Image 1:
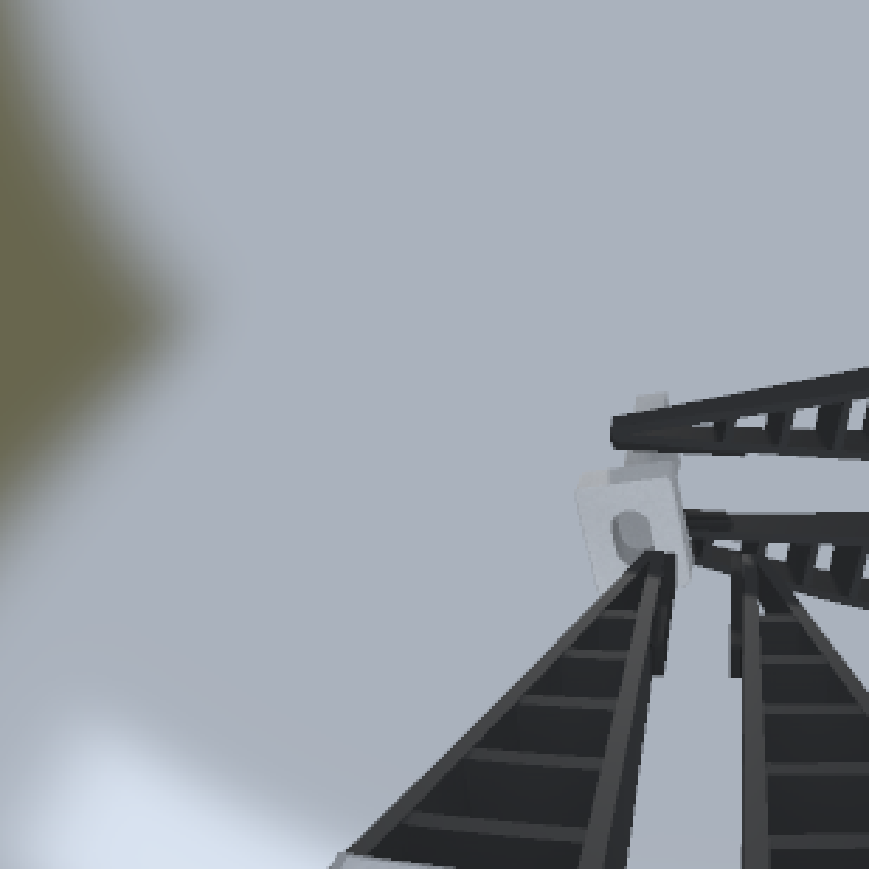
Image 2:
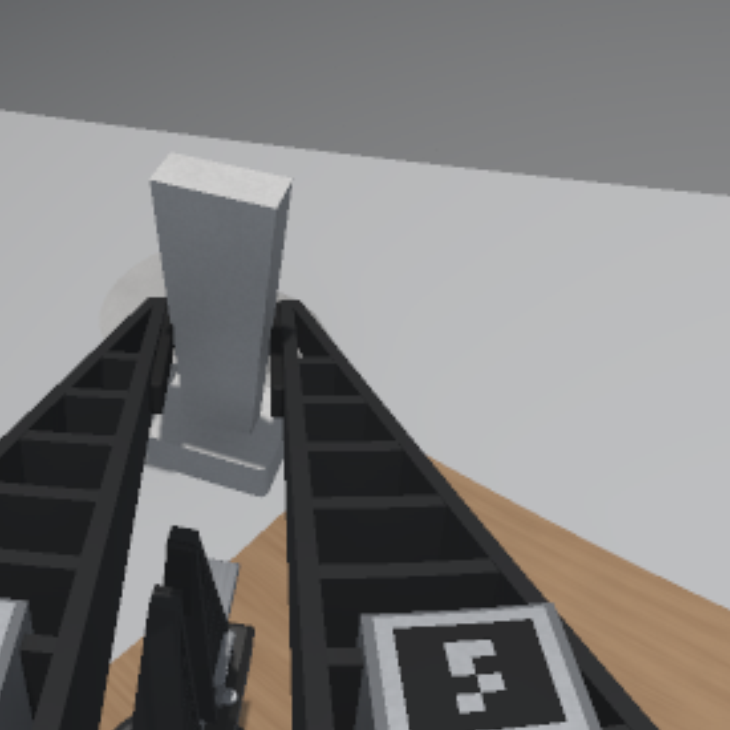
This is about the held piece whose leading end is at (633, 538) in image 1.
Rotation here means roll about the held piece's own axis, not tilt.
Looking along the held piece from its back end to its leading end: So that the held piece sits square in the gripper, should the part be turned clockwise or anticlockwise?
Anticlockwise
